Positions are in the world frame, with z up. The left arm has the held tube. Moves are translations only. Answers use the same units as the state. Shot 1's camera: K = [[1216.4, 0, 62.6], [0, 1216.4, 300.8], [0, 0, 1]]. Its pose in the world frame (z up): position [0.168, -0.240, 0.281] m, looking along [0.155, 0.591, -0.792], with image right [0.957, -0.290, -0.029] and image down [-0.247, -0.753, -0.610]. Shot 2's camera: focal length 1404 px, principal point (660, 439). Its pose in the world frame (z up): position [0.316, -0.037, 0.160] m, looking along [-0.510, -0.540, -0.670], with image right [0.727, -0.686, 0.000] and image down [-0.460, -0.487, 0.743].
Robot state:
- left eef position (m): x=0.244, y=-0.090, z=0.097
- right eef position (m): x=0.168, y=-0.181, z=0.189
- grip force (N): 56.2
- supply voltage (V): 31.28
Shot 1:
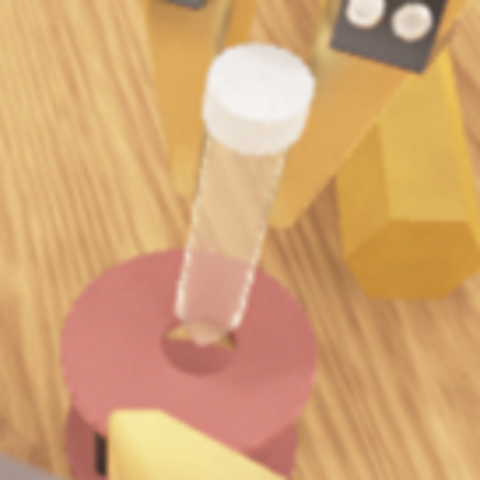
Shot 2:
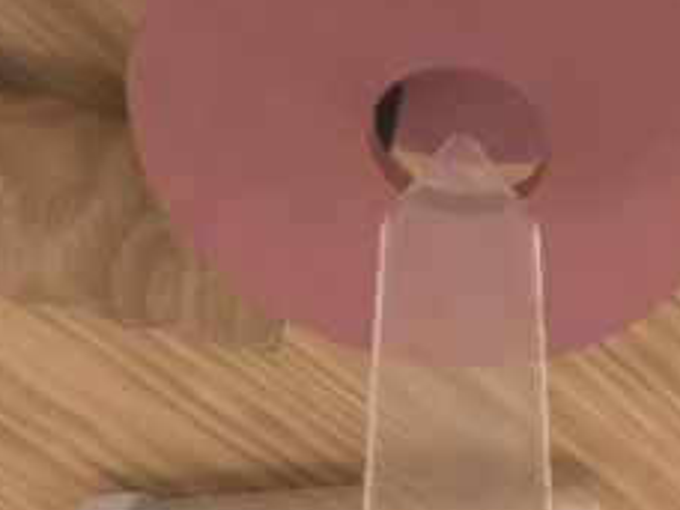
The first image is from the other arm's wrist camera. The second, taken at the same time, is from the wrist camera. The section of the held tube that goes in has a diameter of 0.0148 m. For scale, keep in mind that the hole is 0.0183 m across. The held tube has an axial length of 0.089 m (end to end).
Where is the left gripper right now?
x=0.244, y=-0.090, z=0.097
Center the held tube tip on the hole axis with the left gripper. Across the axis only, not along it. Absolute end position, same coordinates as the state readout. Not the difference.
x=0.243, y=-0.090, z=0.097
